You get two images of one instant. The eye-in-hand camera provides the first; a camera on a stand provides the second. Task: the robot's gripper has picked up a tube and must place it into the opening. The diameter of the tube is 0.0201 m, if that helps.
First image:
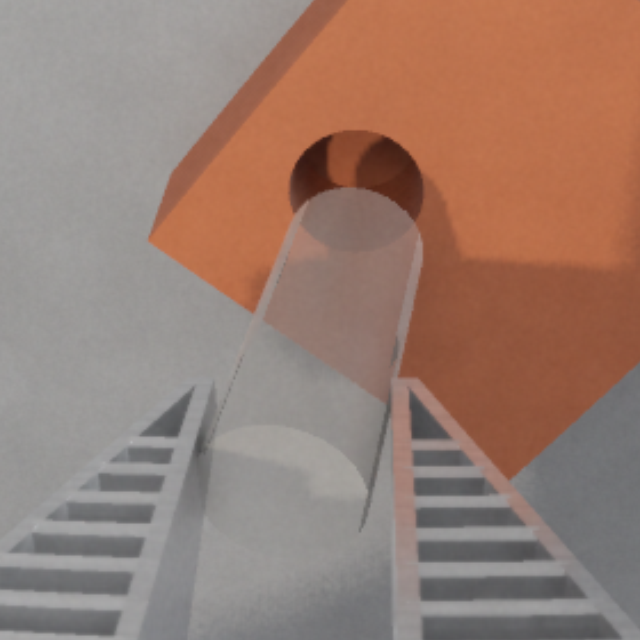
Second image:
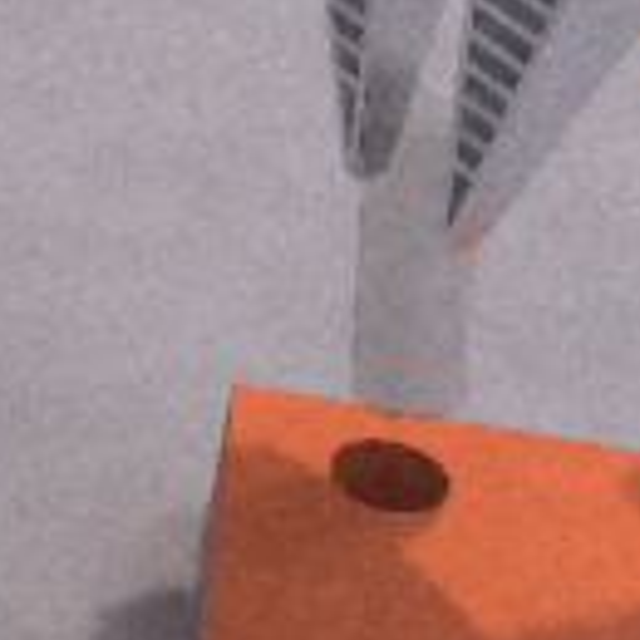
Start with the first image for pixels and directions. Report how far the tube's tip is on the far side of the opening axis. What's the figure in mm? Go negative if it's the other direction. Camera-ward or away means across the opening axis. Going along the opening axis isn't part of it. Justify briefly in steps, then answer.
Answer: The first image: tip at (355, 244), opening at (356, 192)
The second image: tip at (408, 393), opening at (389, 475)
Let g be the gap along the axis, d the offset away from the first image's camera, and s the offset to the right in the first image
s ≈ 0.2 mm
In the first image it looks 7.7 mm out along the axis: 0.43 g + 0.9 d = 7.7
In the second image it looks 14.6 mm out along the axis: 0.82 g - 0.39 d - 0.41 s = 14.6
Solving: g = 17.9 mm, d = 0.0 mm
Answer: 0.0
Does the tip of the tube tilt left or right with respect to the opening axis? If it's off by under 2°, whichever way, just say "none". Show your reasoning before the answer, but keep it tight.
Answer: Tip at (355, 244)
50 mm back along its center line: (288, 467)
If it were straight, that would be at (349, 452)
The difference has a component of 60.5 px left
At about 8.82 px/mm, that's 60.5 / 8.82 = 6.9 mm
Its tail end leans asin(6.9 / 50) = 8° that way, so its tip points right
Answer: right
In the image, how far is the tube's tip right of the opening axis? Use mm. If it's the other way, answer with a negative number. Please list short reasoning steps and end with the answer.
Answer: Tip at (355, 244), opening at (356, 192)
Gap along the axis ≈ 17.8 mm
Pushed straight in, it lands at (357, 192)
Its miss has a component of 1.3 px right
Scale that way ≈ 6.28 px/mm
Offset = 1.3 / 6.28 = 0.2 mm
Answer: 0.2
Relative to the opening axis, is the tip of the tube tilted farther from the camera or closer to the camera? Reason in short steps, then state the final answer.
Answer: If it were straight, the tube would be seen about 28° from end-on
It's seen about 32° from end-on
Its tail end leans 32 - 28 = 4° farther from the camera, so its tip points closer to the camera
Answer: closer
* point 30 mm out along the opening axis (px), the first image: (352, 285)
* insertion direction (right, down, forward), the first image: [0.01, -0.49, 0.87]
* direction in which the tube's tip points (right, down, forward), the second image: [0.00, 0.92, 0.39]
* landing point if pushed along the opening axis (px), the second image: (390, 476)
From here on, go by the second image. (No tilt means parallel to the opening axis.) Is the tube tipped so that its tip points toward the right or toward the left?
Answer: Its tip points toward the right.
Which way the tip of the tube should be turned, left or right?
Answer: It should be turned to the left.
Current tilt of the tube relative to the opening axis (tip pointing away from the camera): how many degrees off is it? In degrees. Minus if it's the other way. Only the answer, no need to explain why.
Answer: -3
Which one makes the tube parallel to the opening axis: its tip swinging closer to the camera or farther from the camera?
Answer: farther
